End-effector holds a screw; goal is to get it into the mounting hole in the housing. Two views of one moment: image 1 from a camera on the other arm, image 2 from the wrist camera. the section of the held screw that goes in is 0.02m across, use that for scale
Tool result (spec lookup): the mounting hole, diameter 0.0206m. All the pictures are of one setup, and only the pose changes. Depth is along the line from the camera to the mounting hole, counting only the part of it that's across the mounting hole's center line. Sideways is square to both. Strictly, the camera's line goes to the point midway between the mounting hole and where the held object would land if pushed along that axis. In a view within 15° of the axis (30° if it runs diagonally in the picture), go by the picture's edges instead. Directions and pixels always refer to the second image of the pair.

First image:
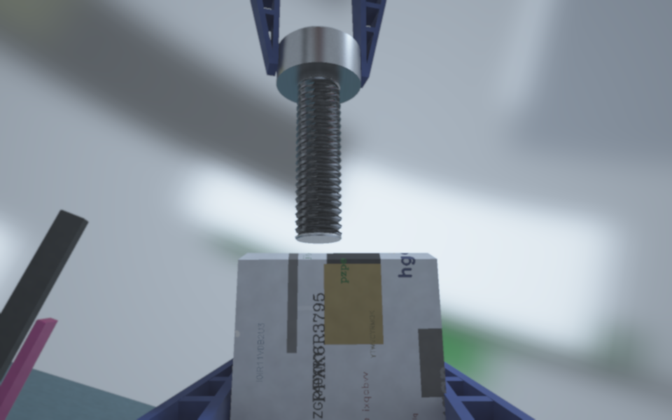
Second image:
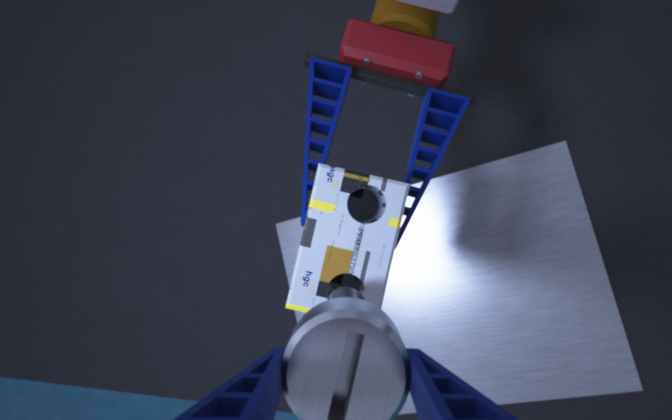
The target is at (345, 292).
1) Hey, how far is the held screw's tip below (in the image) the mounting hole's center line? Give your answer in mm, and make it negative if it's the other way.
3.4
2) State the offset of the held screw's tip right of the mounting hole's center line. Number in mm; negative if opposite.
-0.2
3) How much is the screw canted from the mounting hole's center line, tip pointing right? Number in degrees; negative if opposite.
0
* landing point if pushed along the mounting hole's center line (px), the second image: (345, 299)
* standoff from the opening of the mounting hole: 15.3 mm

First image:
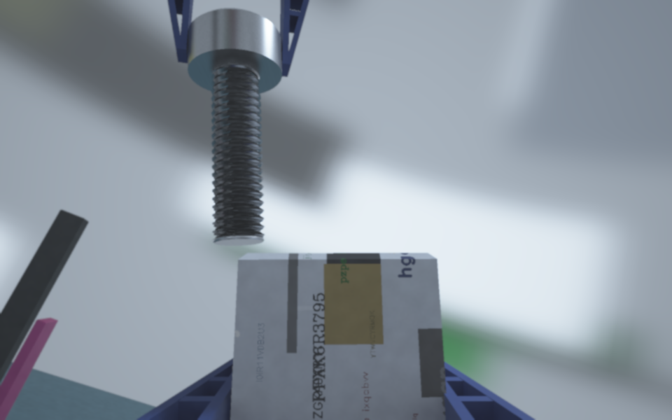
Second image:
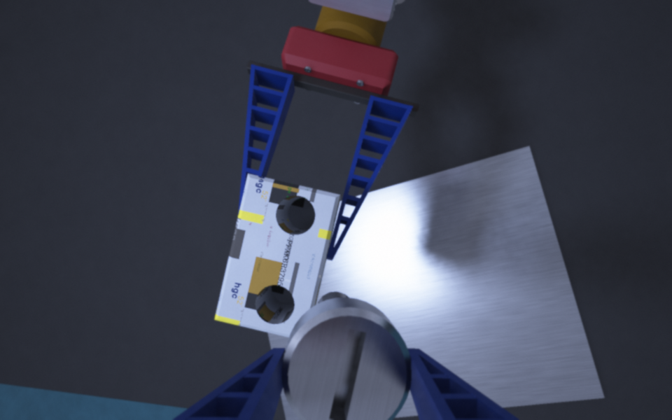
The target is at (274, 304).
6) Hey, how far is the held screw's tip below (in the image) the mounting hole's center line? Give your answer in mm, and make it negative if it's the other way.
0.2
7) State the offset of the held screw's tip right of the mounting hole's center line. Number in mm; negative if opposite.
31.7
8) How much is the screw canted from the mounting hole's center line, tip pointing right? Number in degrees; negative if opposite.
-4
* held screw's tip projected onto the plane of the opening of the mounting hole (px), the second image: (335, 305)
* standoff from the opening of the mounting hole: 12.5 mm

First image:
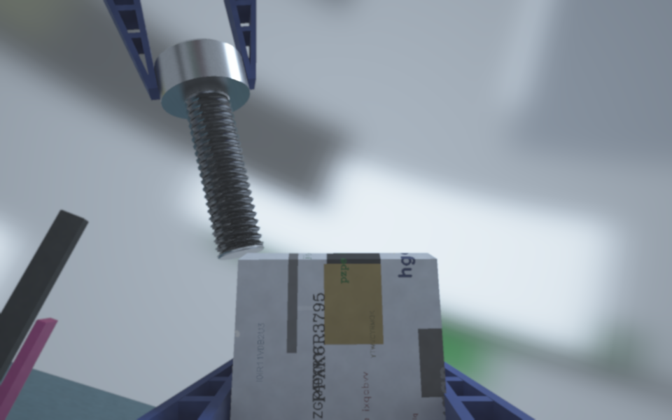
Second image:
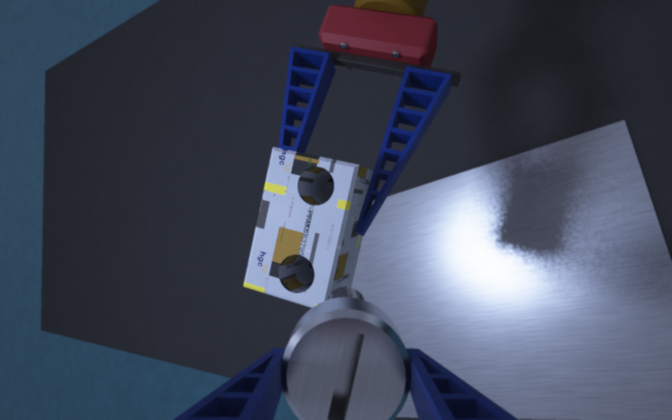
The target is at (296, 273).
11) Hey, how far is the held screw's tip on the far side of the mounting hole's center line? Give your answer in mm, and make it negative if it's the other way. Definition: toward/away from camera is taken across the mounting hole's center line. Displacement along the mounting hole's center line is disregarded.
-19.1
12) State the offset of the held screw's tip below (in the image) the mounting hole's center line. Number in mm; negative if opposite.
26.4
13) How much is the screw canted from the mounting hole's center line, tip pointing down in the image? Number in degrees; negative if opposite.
-8
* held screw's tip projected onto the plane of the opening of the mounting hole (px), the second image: (350, 301)
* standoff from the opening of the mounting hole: 10.1 mm

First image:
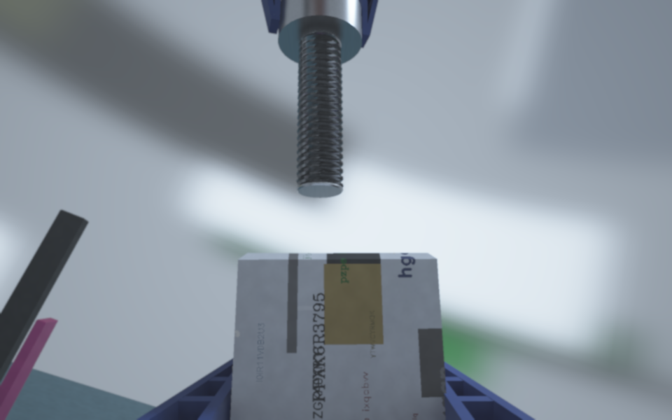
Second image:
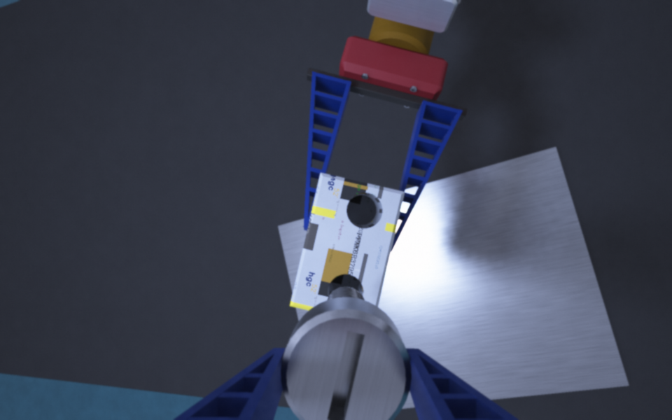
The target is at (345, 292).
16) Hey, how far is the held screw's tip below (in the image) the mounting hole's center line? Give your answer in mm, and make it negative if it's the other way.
0.0
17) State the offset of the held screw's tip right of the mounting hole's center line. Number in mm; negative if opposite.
0.0
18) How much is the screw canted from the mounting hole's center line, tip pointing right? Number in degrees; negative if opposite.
0
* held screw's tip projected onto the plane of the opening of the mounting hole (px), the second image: (345, 292)
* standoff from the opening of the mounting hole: 34.9 mm
